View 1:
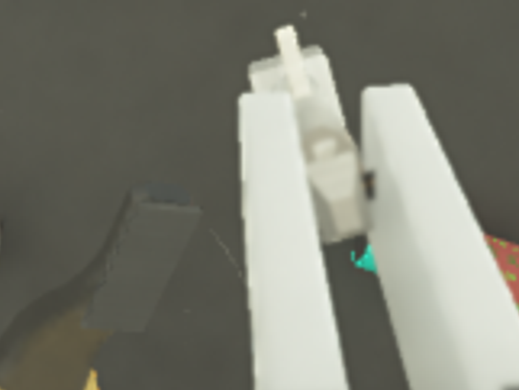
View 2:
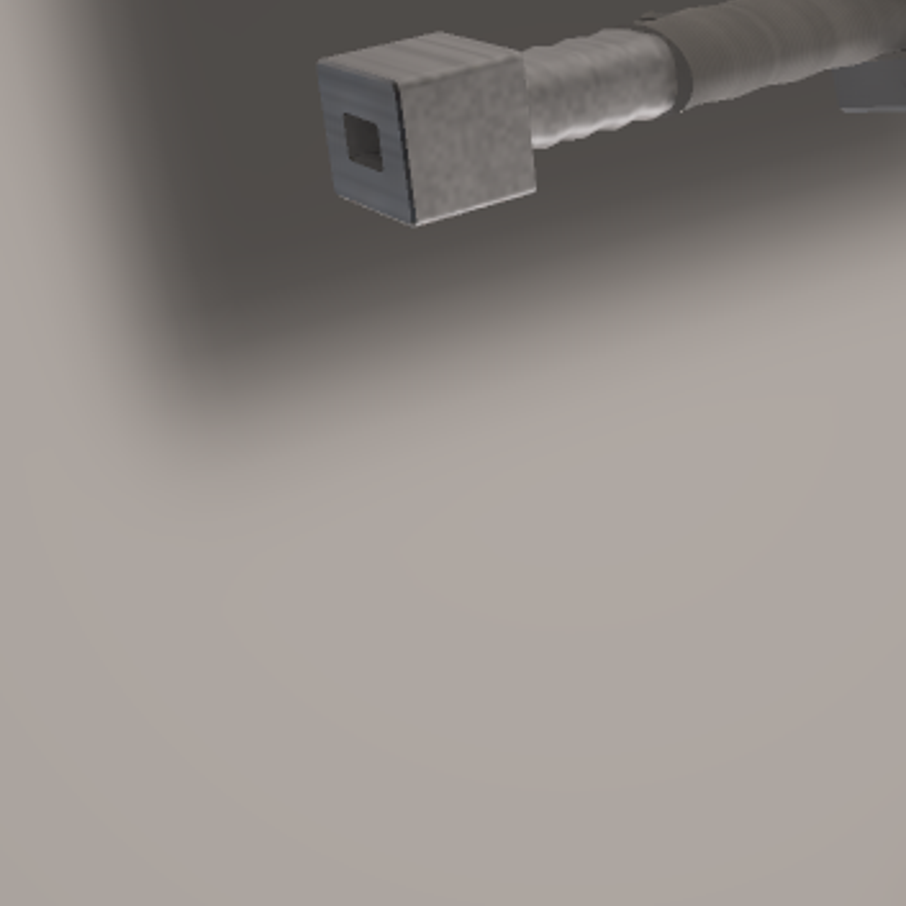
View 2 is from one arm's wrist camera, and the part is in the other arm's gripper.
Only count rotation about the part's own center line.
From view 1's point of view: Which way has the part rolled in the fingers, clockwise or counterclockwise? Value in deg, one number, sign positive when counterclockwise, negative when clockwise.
13
